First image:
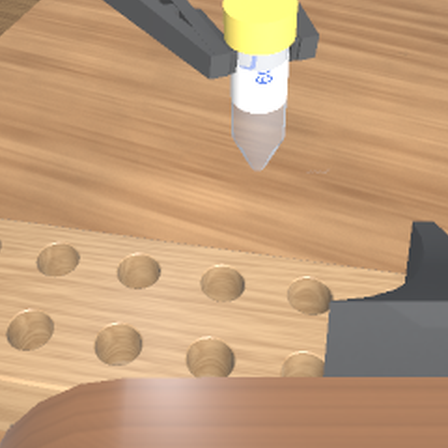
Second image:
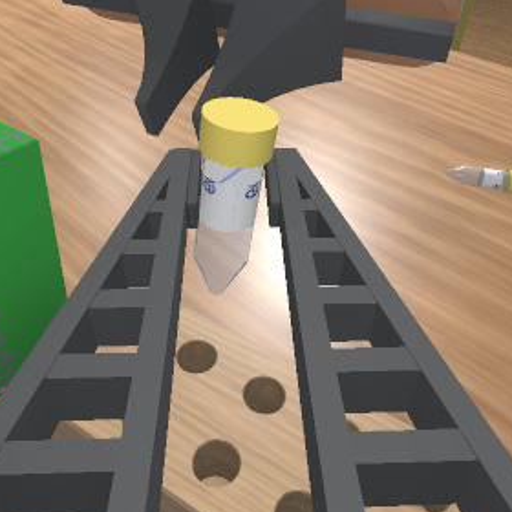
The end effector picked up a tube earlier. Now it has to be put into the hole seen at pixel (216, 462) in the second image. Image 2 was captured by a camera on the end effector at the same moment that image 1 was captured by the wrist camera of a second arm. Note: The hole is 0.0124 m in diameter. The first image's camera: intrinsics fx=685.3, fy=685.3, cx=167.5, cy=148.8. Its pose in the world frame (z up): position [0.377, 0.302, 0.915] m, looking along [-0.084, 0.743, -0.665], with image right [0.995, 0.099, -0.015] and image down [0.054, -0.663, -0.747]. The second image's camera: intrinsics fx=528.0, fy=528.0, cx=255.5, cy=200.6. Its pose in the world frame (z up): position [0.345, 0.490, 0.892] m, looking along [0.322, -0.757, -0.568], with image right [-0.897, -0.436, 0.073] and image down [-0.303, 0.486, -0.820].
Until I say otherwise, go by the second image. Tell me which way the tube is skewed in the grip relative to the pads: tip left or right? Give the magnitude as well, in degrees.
7° left

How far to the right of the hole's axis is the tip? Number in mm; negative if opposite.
-2.1

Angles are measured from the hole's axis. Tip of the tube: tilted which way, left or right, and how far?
4° to the left

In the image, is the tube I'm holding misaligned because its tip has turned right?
No

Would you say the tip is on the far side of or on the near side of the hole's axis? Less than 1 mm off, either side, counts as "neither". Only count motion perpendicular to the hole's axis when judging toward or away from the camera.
far side

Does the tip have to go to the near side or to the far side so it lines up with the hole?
near side

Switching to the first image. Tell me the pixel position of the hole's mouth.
(222, 282)

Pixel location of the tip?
(257, 166)

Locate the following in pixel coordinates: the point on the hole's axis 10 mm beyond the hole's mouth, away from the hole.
(224, 260)

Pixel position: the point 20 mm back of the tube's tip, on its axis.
(258, 97)

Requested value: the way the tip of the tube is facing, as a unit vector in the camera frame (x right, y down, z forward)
[0.08, 0.72, 0.69]

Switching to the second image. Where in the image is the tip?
(216, 290)

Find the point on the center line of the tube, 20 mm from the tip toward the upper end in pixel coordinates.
(226, 217)

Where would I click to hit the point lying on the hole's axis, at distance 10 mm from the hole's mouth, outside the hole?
(217, 441)

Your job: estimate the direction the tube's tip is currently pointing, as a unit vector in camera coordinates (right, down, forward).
[-0.14, 0.82, 0.56]

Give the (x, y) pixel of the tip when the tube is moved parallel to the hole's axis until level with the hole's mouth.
(210, 429)

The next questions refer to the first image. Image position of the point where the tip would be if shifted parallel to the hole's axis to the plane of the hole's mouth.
(244, 305)

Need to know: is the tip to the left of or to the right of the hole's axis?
right

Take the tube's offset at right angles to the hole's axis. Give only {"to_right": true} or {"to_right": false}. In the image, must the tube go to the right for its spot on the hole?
{"to_right": false}
